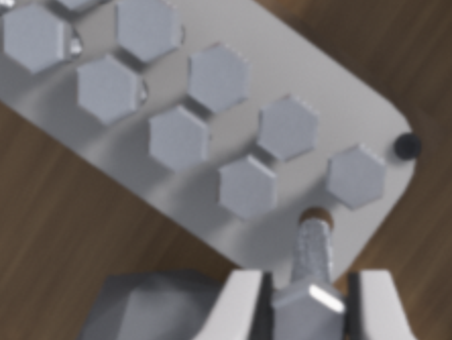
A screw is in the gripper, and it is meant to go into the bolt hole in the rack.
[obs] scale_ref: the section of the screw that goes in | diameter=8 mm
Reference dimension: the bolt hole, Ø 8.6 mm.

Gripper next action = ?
Tilt the screw's back end 7 degrees up in the image, pivoting on its tip. Then push it straight in.
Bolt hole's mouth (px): (316, 224)
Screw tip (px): (314, 235)
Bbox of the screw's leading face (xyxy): [296, 218, 331, 252]
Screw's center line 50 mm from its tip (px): (308, 321)
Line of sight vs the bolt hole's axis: 8 degrees
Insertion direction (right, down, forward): [0.00, -0.26, 0.97]
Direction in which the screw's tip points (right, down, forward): [-0.01, -0.38, 0.92]
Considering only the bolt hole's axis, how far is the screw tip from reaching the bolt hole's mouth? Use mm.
Unclear from nearly end-on: about 13 to 34 mm. A look from the side would help.
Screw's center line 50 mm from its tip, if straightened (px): (304, 284)
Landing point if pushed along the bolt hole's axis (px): (316, 224)
